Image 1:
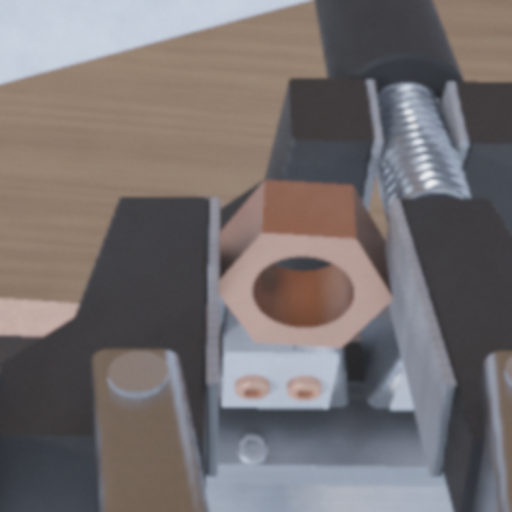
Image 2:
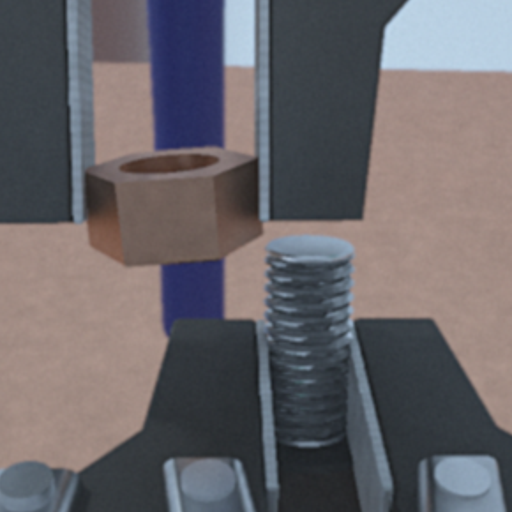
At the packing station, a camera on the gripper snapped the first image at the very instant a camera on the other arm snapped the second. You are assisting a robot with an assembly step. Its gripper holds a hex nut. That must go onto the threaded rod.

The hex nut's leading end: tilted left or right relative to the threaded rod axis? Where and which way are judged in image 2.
Right

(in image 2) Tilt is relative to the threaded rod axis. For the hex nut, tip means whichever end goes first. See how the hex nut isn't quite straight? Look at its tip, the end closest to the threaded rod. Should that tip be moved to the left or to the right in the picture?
Left

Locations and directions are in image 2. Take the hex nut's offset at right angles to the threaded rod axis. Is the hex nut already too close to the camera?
Yes

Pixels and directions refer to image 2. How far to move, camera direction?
1.7 mm away from the camera.

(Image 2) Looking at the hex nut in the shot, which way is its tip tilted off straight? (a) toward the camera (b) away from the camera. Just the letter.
b
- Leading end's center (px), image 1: (303, 236)
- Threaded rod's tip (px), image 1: (432, 224)
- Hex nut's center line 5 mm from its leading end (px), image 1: (303, 269)
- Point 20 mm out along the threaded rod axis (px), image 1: (471, 365)
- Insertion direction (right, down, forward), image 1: [0.00, -0.57, 0.82]
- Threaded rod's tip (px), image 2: (309, 245)
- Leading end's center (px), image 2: (176, 242)
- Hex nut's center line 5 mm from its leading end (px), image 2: (172, 196)
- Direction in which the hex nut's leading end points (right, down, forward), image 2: [0.07, 0.96, 0.28]
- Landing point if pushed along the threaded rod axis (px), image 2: (176, 249)
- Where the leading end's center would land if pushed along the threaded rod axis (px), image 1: (302, 232)

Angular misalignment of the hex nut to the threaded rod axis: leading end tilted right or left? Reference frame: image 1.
Right
